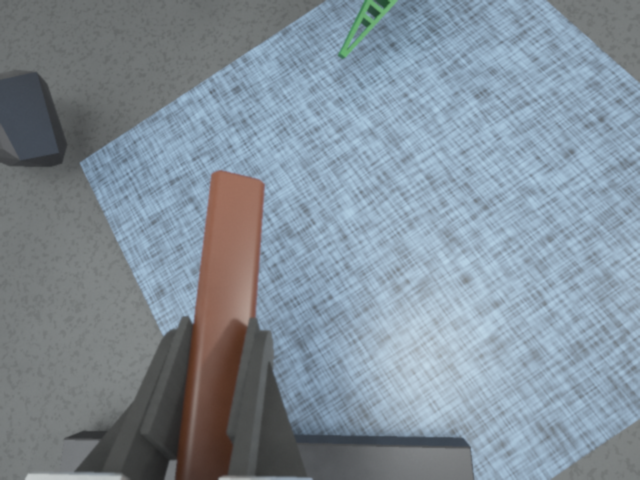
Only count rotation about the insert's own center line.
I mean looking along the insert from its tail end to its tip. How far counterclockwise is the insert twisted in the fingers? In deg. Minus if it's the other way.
-28
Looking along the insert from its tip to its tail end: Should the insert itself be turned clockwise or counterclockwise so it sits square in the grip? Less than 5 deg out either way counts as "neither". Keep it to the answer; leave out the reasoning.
clockwise
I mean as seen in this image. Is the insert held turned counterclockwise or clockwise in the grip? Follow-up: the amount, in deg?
clockwise, 28 deg
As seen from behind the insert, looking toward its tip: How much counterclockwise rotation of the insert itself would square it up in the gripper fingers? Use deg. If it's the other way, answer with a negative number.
28
